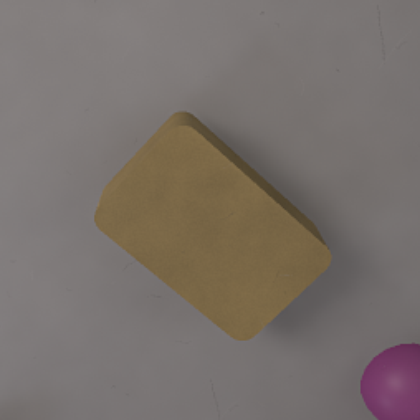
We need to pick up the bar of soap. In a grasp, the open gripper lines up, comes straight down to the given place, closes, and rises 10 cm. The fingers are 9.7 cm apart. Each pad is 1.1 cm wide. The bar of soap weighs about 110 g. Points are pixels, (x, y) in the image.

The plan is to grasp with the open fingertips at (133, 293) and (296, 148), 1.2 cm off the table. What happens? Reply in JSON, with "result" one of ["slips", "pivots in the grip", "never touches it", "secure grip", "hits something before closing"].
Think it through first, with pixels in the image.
Way in: clear.
The fingers overlap it by 1.4 cm from their tips.
Width at the pads: 5.7 cm
Once gripped, the pads press on it head-on.
Weight: about 110 g
Center of mass: (212, 226), 0.1 cm horizontally from the middle of where it's gripped
The pads can hold that.
Answer: {"result": "secure grip"}
